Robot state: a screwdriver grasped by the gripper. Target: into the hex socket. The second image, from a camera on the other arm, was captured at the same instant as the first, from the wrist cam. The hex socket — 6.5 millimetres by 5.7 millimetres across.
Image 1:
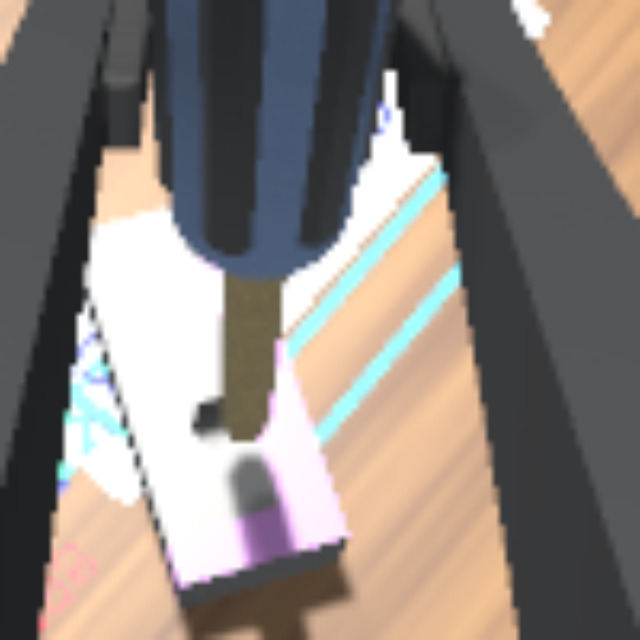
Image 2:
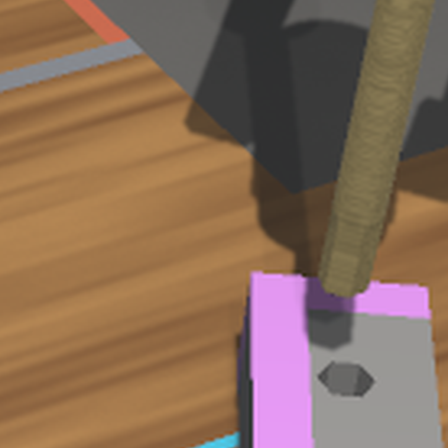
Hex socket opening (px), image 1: (217, 421)
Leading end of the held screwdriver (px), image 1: (245, 421)
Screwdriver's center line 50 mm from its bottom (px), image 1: (254, 288)
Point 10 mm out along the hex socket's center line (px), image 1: (219, 396)
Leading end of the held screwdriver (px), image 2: (342, 285)
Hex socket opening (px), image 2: (346, 379)
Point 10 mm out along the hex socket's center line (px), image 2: (360, 309)
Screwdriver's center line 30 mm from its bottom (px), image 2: (395, 45)
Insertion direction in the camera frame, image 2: [-0.05, 0.73, 0.68]
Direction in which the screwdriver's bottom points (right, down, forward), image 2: [-0.08, 0.75, 0.65]
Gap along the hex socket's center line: 10 mm
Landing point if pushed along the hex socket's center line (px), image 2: (328, 356)
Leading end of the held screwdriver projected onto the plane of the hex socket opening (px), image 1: (242, 446)
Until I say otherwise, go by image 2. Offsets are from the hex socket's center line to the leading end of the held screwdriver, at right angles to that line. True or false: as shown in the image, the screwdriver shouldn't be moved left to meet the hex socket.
True
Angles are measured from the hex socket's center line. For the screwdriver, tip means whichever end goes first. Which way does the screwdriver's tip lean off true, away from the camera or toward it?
Toward
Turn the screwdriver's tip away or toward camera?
away
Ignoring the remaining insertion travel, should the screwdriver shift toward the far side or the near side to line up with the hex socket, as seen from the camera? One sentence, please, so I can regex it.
It should shift toward the near side.
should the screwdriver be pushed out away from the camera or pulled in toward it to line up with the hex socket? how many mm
pulled in toward the camera, 3 mm
